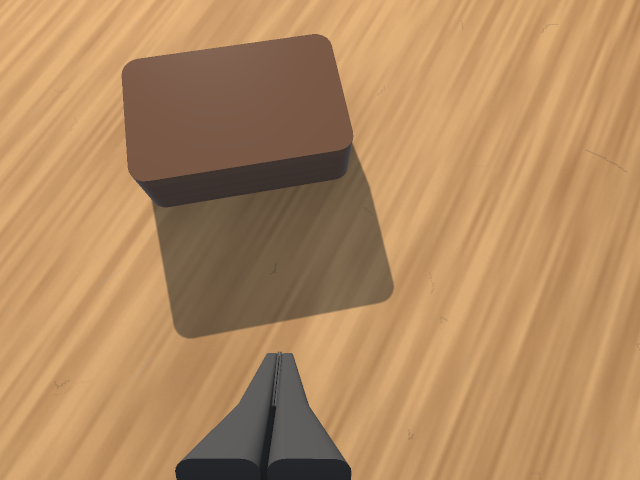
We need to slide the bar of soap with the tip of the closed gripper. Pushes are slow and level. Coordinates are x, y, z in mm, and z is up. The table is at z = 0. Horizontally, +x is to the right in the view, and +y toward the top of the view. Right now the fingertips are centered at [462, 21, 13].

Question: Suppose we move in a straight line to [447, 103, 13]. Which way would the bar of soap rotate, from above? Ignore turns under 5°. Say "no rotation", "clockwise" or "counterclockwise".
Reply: no rotation
